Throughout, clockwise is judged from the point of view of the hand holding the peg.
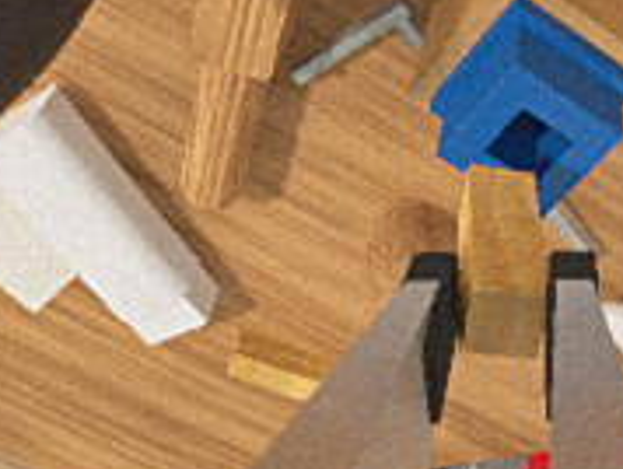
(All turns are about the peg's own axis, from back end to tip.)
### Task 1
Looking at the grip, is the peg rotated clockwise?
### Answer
yes
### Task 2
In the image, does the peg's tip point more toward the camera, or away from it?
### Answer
away
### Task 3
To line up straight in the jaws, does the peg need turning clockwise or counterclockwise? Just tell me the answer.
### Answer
counterclockwise
